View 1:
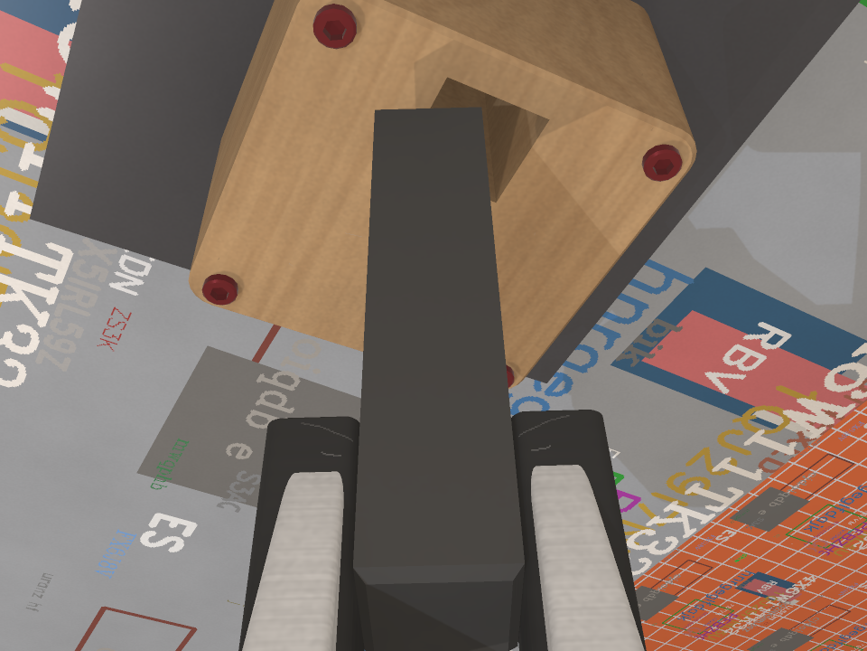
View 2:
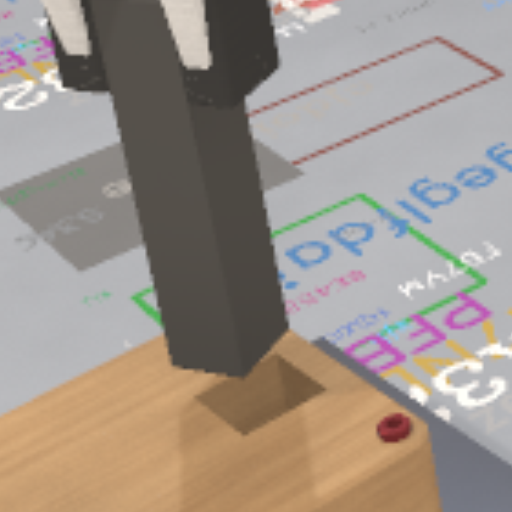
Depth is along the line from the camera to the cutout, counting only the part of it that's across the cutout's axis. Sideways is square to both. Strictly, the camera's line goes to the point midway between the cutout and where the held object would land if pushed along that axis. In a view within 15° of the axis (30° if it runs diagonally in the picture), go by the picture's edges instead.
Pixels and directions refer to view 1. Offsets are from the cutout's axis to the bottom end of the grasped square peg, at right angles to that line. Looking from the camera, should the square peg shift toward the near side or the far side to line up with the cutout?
Far side

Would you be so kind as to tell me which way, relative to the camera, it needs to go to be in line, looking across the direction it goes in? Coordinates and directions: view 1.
Away from the camera

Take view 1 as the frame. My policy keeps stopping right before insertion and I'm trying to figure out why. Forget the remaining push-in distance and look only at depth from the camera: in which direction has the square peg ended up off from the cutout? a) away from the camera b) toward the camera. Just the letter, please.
b

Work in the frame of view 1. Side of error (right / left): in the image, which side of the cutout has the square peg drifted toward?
Left

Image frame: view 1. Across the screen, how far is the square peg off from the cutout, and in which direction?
6 mm to the left

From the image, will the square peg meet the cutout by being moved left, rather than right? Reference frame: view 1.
No

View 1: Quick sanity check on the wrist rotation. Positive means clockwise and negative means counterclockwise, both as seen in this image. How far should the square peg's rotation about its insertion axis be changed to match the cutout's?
26.5°
